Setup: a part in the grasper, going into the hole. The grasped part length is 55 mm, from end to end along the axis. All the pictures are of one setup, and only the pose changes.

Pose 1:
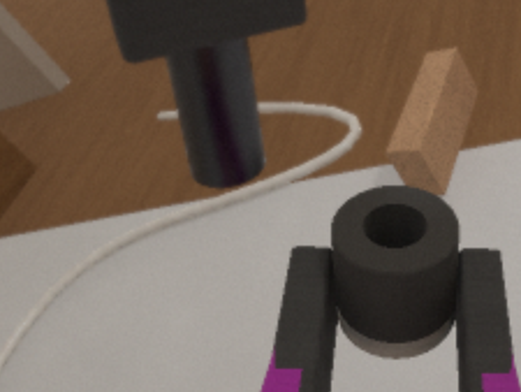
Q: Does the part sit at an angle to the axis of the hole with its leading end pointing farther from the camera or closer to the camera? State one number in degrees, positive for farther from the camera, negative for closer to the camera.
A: 0
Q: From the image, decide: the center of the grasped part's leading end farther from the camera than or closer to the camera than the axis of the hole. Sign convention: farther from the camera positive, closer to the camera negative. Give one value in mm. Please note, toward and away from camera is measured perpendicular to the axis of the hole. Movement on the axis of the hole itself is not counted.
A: -6.8

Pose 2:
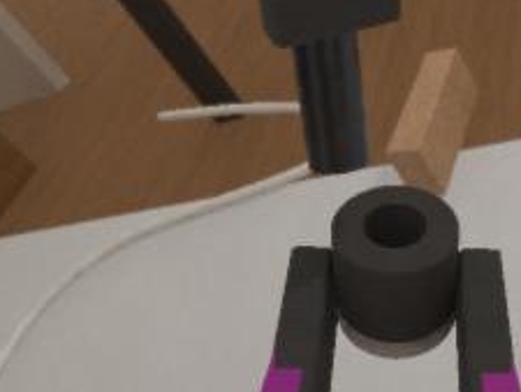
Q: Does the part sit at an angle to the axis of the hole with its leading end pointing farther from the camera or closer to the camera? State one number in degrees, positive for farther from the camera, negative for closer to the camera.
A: -16
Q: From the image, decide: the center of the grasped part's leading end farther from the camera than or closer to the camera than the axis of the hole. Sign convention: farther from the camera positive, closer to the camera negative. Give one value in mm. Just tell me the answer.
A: 5.5

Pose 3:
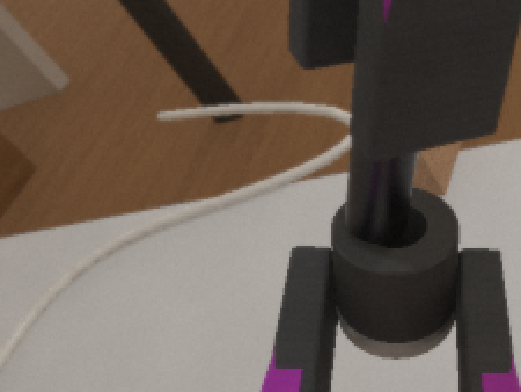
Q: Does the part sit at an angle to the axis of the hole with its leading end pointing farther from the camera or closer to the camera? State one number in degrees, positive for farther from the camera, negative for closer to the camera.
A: 1
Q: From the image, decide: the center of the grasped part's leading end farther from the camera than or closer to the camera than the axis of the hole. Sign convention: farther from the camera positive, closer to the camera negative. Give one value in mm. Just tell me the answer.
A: -0.3
